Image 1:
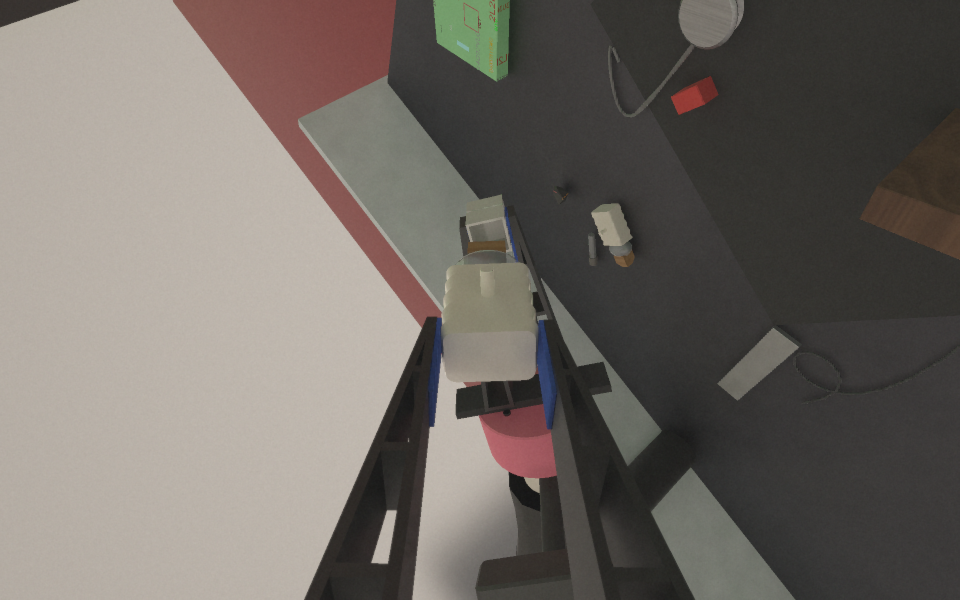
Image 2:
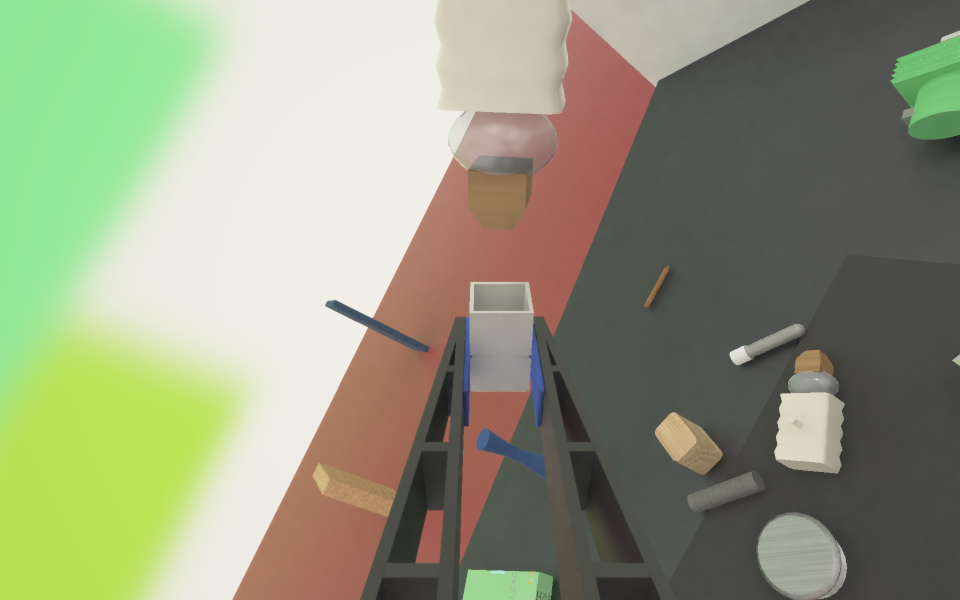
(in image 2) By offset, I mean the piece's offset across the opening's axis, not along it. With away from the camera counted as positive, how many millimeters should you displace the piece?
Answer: -5 mm
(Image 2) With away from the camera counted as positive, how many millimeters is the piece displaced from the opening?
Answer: 5 mm
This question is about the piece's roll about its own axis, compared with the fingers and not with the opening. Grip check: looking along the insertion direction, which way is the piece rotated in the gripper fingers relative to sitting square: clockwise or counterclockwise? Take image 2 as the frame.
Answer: Counterclockwise
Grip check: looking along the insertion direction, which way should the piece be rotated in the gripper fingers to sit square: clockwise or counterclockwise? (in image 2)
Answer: Clockwise
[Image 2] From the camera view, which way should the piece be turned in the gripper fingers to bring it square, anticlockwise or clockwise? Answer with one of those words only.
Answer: clockwise
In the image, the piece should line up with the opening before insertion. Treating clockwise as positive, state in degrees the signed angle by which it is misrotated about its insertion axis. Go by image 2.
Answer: +11.2°
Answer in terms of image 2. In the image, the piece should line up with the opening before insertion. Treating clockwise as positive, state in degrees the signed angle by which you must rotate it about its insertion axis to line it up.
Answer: -11.2°
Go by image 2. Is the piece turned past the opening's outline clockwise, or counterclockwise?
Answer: clockwise
